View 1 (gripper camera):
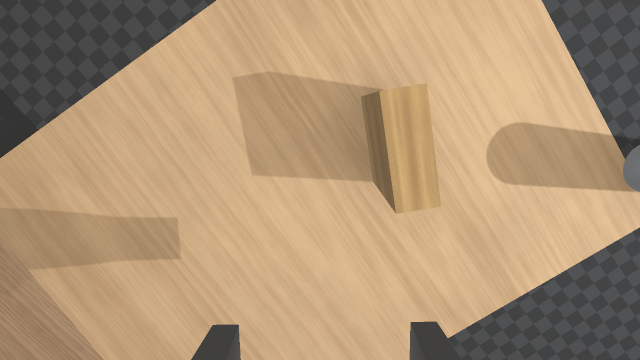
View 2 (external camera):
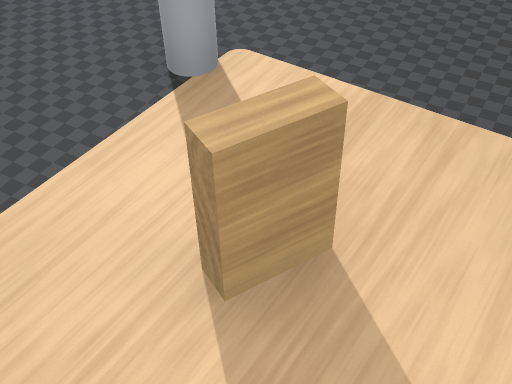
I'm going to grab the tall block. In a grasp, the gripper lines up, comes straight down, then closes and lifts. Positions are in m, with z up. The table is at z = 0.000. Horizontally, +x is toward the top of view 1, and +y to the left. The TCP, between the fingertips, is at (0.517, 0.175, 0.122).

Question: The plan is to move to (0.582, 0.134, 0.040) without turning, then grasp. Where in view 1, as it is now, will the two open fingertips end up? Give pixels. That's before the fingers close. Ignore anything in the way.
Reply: (346, 143) and (458, 141)

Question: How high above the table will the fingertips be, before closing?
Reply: 0.040 m

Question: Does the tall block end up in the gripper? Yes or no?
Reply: Yes

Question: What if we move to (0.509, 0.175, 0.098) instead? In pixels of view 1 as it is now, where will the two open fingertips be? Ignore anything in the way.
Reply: (253, 334) and (395, 332)

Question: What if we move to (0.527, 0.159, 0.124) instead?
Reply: (286, 332) and (461, 330)

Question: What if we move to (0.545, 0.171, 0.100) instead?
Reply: (258, 254) and (409, 252)
